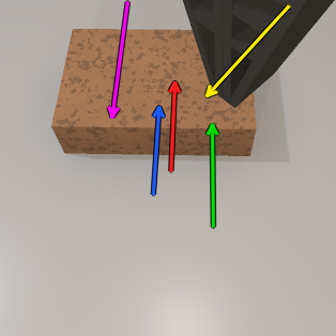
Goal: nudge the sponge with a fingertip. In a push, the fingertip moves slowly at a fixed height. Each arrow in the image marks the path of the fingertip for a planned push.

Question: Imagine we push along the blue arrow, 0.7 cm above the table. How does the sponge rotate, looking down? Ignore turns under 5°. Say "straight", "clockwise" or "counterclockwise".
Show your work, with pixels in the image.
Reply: The push goes from [153, 193] to [159, 107].
In the image, it goes mostly up.
The center of mass is at [158, 90]. Projected to the push's height, it's at [159, 98].
The push's line passes through the center of mass.
Pushing up, through the center of mass, slides it with almost no turn.
Answer: straight
